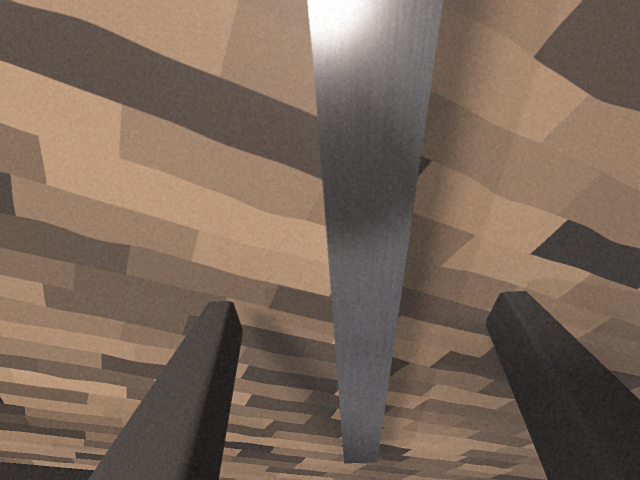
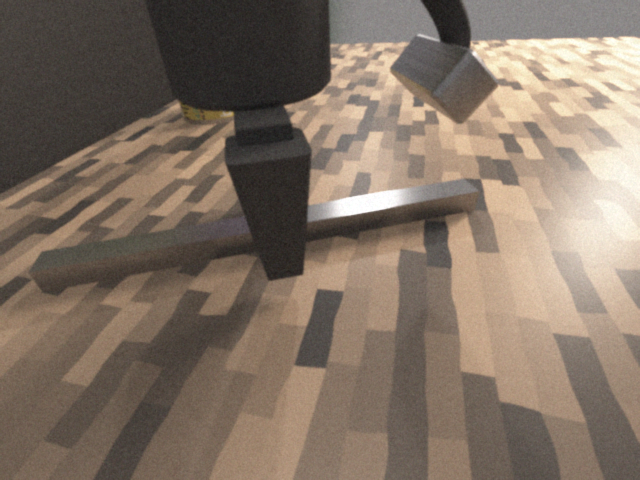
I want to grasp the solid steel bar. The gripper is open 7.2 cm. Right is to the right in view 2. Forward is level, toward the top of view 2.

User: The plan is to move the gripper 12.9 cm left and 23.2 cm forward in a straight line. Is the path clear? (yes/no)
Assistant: no
